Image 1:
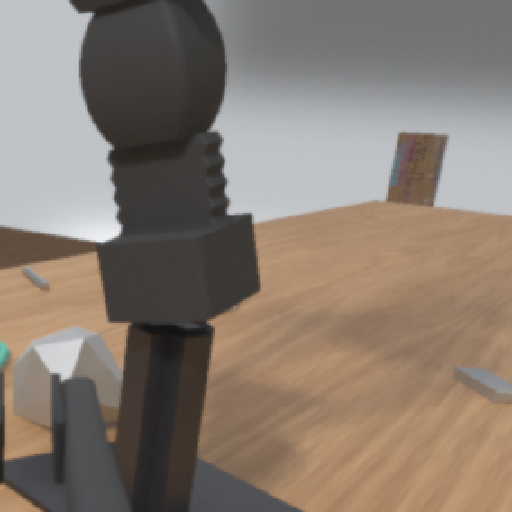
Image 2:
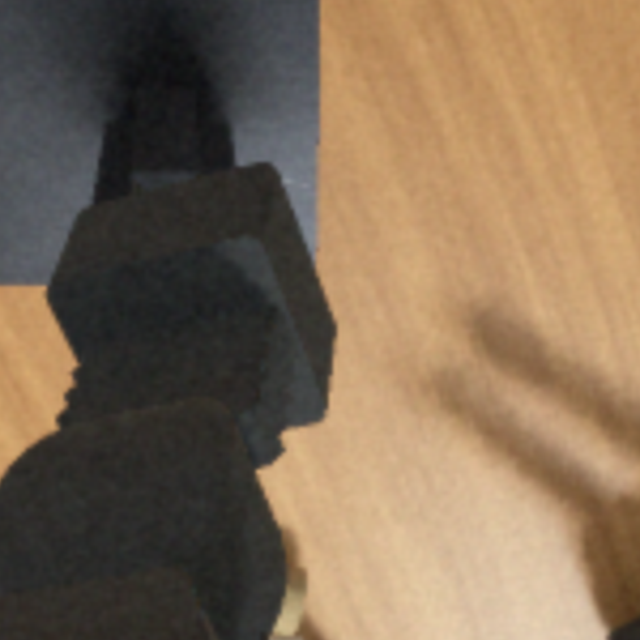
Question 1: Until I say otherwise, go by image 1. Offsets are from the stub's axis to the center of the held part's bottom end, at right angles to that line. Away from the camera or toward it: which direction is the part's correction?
Away from the camera.

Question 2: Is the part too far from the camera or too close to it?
Too close to the camera, by 5.8 mm.

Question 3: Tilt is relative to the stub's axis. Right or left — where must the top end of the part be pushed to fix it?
It must be pushed to the right.

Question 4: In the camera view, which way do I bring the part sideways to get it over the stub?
To the left
